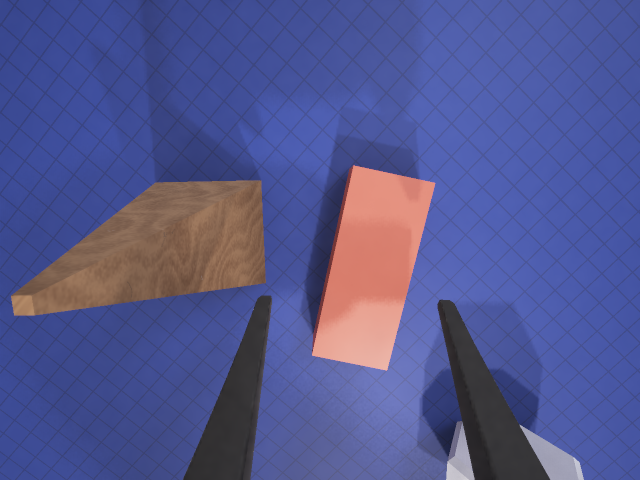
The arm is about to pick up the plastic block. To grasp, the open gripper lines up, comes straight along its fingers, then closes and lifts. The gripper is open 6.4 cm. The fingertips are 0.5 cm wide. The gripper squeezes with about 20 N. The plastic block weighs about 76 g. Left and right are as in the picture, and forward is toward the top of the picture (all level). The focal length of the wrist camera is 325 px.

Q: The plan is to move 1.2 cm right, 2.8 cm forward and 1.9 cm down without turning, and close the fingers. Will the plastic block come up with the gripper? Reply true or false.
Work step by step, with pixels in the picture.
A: Open fingertips: (304, 222) and (454, 225)
Their height above the table: 3.5 cm
Way in: clear.
Between the pads: nothing. They close 1.3 cm short of it.
Answer: false
